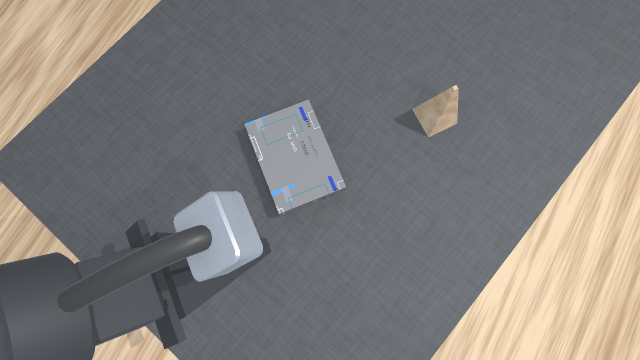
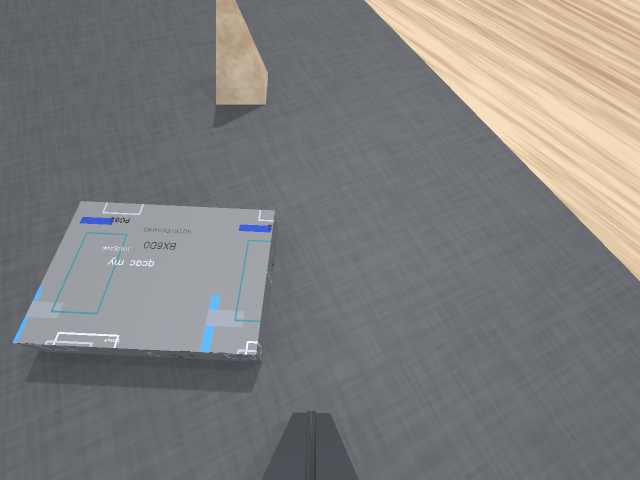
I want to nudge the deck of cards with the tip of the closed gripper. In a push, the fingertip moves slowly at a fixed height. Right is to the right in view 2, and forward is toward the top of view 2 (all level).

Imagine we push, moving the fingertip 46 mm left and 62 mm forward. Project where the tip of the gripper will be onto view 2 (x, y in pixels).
[213, 272]

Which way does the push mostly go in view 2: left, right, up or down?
up

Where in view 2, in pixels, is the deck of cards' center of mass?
[166, 277]

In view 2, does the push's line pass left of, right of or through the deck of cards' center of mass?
Right of it

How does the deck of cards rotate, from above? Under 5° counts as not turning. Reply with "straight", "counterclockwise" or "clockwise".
counterclockwise

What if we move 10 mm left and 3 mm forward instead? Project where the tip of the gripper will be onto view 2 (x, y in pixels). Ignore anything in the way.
[286, 414]
